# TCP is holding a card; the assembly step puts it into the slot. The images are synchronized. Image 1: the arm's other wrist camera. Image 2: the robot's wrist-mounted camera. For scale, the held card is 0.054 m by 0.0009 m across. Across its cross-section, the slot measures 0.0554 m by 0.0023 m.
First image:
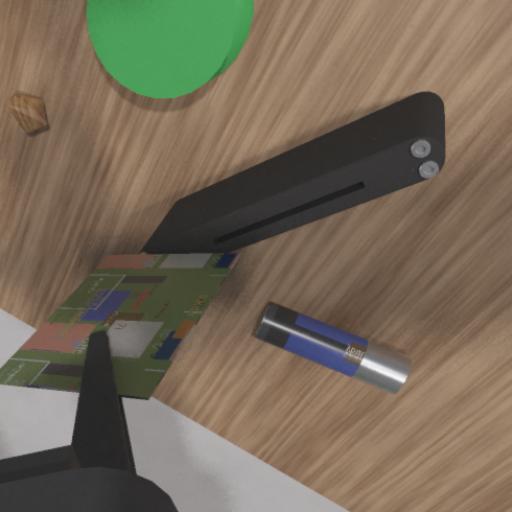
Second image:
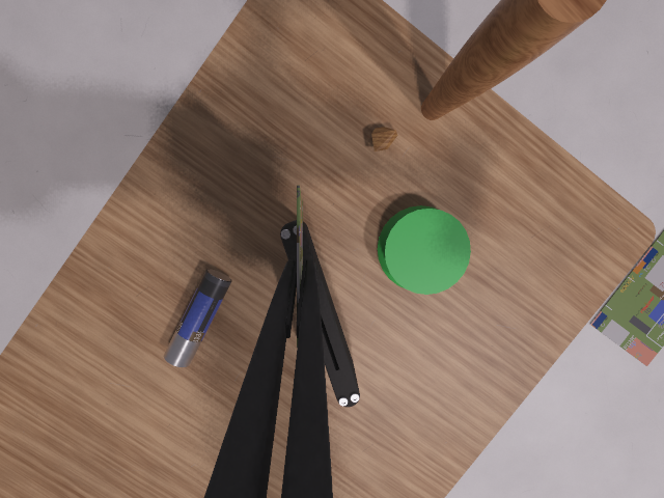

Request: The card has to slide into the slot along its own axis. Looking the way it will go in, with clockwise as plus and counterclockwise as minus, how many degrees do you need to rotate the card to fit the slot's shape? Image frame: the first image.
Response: -19°

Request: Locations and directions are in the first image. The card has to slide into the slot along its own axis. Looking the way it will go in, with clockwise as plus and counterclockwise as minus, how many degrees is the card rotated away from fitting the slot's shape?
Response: +19°

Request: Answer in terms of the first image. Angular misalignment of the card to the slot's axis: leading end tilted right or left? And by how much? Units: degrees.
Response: right, 4°

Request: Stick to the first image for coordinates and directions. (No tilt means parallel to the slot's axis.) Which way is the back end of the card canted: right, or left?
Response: It's canted left.

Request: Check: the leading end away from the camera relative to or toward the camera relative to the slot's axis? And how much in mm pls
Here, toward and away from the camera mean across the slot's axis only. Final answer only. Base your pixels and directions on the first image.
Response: away, 33.2 mm

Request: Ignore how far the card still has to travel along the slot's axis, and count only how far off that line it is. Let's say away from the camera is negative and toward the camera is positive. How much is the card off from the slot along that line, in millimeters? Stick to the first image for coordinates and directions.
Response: -33.2 mm
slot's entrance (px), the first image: [283, 215]
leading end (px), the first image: [171, 254]
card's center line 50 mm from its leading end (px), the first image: [115, 323]
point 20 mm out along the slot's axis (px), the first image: [272, 242]
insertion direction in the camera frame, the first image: [0.38, -0.57, 0.73]
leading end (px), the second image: [302, 253]
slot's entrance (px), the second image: [322, 326]
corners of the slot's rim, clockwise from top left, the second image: [305, 281], [309, 280], [339, 369], [335, 370]
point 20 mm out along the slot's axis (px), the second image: [322, 337]
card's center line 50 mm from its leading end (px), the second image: [300, 259]
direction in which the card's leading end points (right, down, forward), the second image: [-0.06, -0.04, 1.00]
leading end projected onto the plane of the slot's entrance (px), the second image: [302, 252]
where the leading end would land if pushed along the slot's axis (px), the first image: [174, 250]
